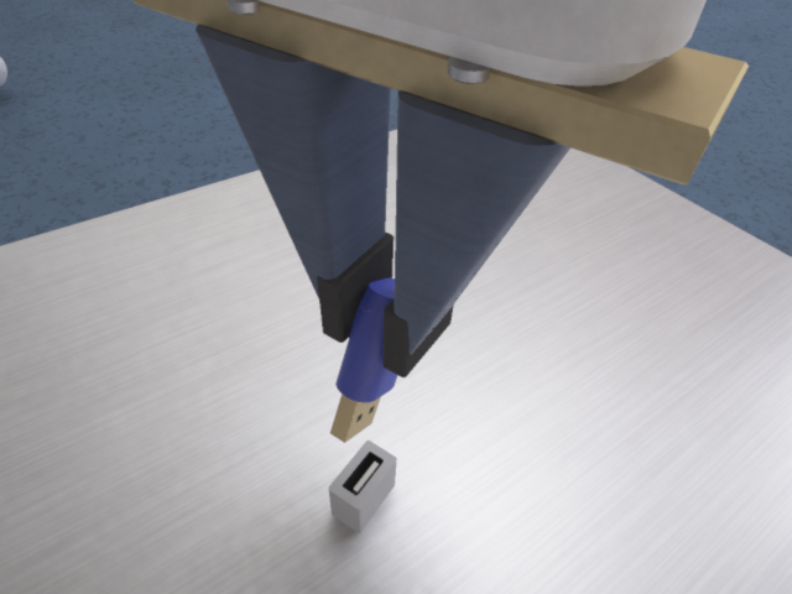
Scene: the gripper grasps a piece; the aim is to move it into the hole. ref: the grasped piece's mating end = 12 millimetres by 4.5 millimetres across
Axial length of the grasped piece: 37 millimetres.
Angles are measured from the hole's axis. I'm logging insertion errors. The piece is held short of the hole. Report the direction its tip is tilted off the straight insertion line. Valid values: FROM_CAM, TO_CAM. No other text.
TO_CAM
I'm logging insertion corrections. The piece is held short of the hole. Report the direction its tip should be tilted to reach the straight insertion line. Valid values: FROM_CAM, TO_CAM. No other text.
FROM_CAM
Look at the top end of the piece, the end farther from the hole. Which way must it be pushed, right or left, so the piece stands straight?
Left
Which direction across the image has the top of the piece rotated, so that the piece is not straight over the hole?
Right
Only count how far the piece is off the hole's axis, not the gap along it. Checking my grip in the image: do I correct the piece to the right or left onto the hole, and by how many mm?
Right, 3 mm
